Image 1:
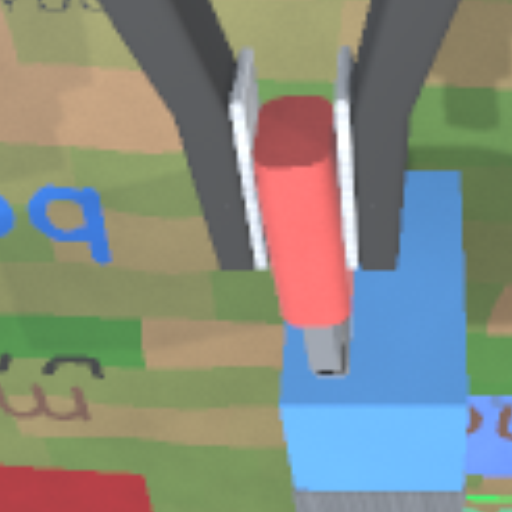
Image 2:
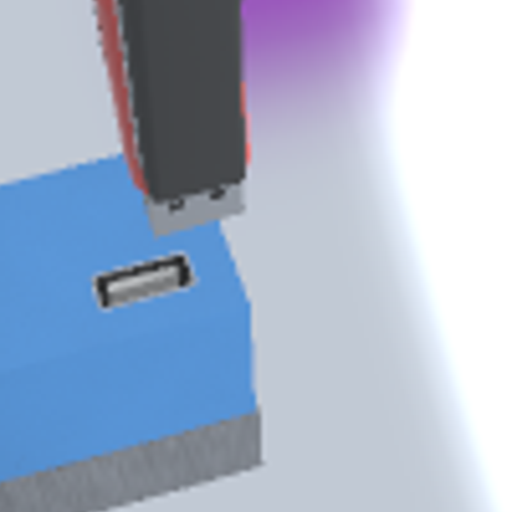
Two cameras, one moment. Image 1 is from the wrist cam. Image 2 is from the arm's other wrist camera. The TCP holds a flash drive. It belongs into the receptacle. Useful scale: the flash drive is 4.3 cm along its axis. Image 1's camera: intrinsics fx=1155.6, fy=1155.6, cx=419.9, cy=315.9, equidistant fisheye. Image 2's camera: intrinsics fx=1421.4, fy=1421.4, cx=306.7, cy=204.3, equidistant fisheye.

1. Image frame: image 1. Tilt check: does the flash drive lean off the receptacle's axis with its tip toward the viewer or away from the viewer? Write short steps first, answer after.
Tip at [326, 341]
30 mm back along its center line: [304, 203]
If it were straight, that would be at [312, 209]
The difference has a component of 7.2 px away from the viewer
At about 5.44 px/mm, that's 7.2 / 5.44 = 1.3 mm
Its back end leans asin(1.3 / 30) = 2° that way, so its tip points toward the viewer
=> toward
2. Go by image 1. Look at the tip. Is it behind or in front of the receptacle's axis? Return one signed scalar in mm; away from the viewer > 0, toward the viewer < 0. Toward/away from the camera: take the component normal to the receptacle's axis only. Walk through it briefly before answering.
Image 1: tip at [326, 341], receptacle at [332, 343]
Image 2: tip at [195, 212], receptacle at [143, 280]
Let g be the gap along the axis, d the offset away from image 1's camera, and s the offset to the right in image 1
s ≈ -0.9 mm
In image 1 it looks 0.4 mm out along the axis: 0.59 g + 0.81 d = 0.4
In image 2 it looks 7.6 mm out along the axis: 0.57 g - 0.21 d + 0.79 s = 7.6
Solving: g = 11.6 mm, d = -8.0 mm
=> -8.0
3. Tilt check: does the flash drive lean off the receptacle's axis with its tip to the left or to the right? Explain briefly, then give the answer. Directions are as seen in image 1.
Tip at [326, 341]
30 mm back along its center line: [304, 203]
If it were straight, that would be at [312, 209]
The difference has a component of 7.4 px to the left
At about 7.44 px/mm, that's 7.4 / 7.44 = 1.0 mm
Its back end leans asin(1.0 / 30) = 2° that way, so its tip points to the right
=> right
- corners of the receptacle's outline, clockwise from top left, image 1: [319, 313], [348, 313], [346, 374], [315, 374]
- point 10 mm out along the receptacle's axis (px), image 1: [328, 306]
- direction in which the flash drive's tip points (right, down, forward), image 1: [0.04, 0.63, 0.77]
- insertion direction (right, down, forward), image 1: [0.00, 0.60, 0.80]
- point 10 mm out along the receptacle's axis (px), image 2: [136, 236]
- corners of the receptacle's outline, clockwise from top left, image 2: [93, 278], [183, 254], [193, 283], [102, 308]
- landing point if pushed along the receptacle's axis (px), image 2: [200, 264]
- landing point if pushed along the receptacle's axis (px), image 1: [331, 382]
